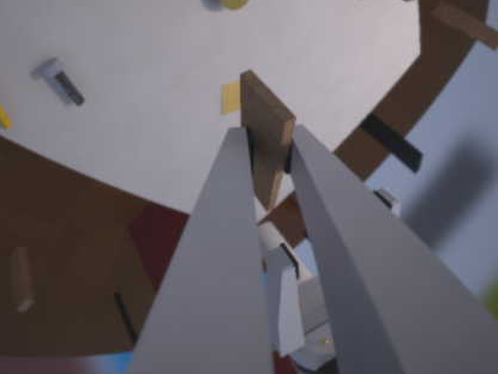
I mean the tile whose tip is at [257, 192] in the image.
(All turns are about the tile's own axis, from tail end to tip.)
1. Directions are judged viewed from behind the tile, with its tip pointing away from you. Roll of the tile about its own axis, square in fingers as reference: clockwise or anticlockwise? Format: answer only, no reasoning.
Anticlockwise
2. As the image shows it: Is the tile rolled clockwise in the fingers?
No
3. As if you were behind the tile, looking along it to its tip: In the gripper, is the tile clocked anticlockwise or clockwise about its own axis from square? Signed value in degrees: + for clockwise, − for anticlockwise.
-30
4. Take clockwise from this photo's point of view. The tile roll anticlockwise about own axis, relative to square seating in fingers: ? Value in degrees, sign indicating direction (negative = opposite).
30
